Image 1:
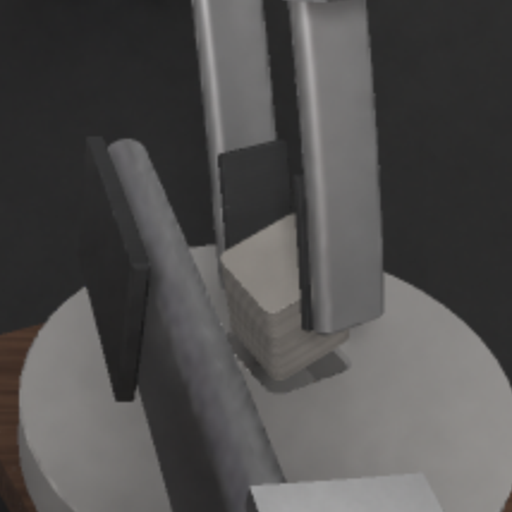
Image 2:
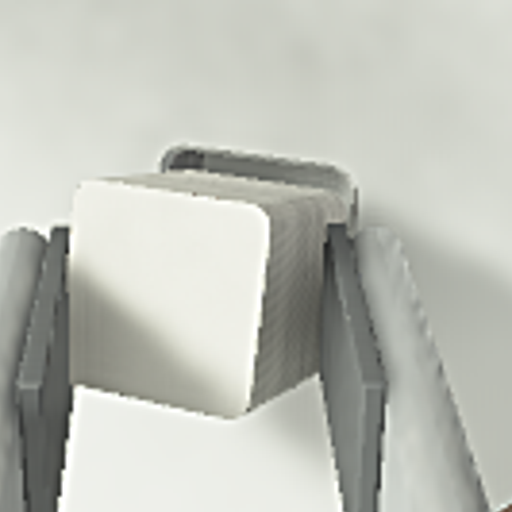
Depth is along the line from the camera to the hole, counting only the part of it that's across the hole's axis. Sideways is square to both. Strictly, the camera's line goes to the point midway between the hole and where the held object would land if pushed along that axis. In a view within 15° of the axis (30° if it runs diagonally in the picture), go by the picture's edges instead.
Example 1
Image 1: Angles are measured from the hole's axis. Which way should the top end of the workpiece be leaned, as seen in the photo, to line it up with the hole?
Right
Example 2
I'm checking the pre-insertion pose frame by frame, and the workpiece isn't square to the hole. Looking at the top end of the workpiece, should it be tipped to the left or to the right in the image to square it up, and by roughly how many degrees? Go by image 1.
To the right, about 9.5°
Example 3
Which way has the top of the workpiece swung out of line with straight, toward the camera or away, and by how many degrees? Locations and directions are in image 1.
Toward the camera, 15.0°
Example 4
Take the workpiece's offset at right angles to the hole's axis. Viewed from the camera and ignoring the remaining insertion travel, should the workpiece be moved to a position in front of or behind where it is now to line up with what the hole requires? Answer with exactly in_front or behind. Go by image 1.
in_front
